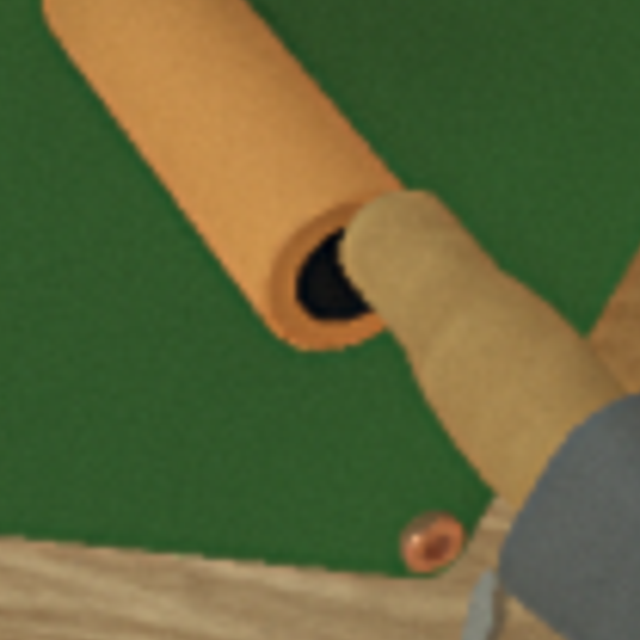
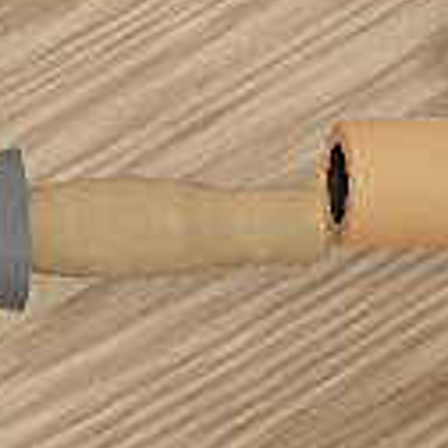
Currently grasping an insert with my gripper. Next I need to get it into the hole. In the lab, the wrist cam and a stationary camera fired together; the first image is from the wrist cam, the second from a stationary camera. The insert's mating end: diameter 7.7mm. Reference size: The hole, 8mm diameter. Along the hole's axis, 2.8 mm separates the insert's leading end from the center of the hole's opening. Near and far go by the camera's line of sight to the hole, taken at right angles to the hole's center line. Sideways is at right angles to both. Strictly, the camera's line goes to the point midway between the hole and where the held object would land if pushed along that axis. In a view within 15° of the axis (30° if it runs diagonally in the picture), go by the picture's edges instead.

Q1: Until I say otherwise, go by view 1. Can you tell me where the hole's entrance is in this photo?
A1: x=350, y=274
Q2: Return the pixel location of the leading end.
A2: x=394, y=237
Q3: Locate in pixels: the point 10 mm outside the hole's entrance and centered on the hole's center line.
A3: x=417, y=358
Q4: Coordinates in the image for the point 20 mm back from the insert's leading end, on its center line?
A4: x=539, y=414
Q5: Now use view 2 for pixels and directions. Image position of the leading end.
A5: x=315, y=224
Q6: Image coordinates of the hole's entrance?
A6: x=337, y=183
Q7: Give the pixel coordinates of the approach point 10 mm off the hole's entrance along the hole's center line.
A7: x=236, y=184
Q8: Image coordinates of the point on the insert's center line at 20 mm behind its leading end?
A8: x=110, y=228
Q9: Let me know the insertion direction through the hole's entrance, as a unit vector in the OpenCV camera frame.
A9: [1.00, -0.02, 0.03]
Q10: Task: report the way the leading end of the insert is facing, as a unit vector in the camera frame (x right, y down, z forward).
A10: [1.00, -0.02, 0.03]
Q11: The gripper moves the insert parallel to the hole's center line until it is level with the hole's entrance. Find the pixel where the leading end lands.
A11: x=344, y=224
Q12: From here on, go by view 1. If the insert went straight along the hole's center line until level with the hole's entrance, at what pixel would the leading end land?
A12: x=375, y=214
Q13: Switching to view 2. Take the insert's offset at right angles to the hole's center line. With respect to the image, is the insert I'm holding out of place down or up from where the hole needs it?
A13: down
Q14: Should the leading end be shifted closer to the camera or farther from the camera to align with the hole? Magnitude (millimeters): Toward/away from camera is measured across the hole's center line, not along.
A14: 2.4 mm farther
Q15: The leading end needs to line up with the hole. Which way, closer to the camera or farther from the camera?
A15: farther
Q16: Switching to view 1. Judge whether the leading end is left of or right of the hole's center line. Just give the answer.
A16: right
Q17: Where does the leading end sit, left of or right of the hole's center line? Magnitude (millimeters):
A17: 3.7 mm right
